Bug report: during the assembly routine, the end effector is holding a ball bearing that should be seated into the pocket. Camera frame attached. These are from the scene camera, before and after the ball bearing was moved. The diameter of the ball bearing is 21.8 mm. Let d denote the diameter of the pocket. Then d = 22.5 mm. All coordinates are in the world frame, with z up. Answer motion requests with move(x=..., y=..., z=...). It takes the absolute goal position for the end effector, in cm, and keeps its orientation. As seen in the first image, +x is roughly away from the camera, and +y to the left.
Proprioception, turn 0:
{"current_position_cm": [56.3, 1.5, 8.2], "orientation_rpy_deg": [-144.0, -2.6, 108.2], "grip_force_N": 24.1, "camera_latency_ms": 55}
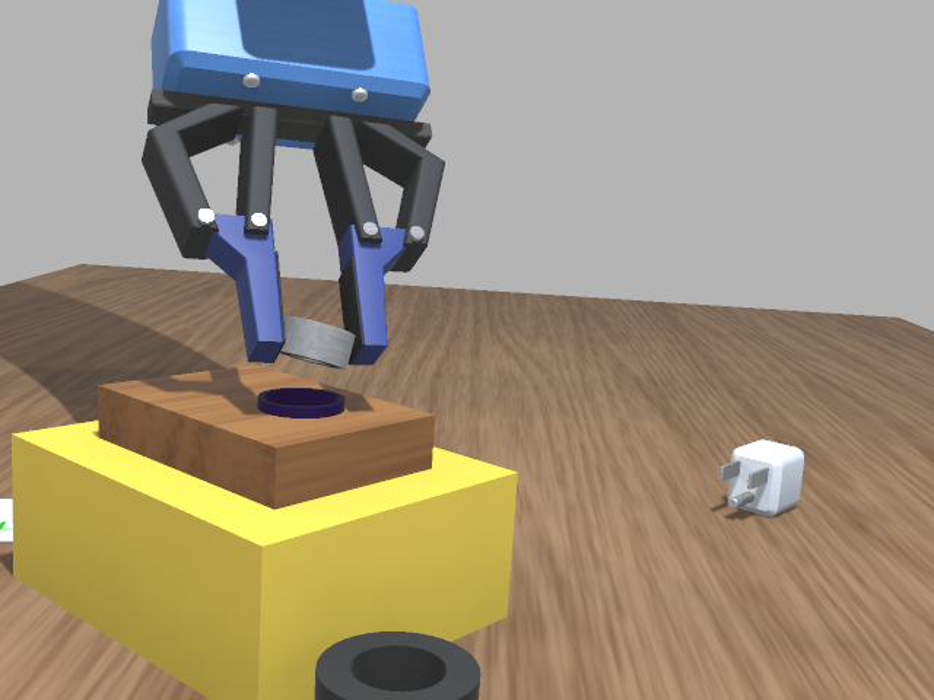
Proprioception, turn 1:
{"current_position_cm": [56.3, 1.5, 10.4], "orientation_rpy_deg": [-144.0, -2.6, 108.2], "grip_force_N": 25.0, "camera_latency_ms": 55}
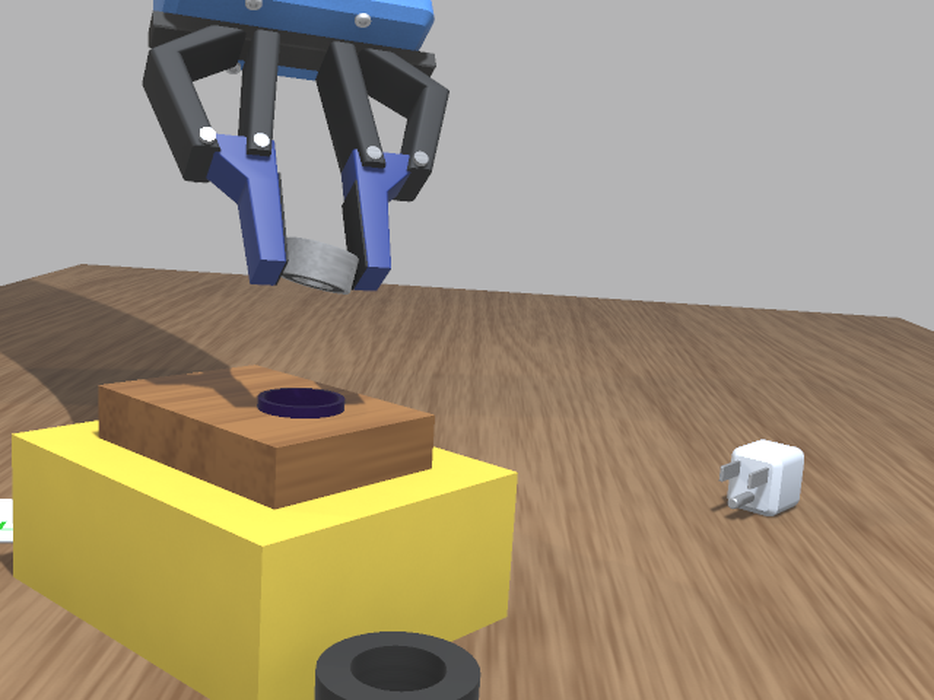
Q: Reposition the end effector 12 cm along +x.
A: move(x=68.3, y=1.5, z=10.4)
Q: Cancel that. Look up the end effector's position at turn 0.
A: [56.3, 1.5, 8.2]
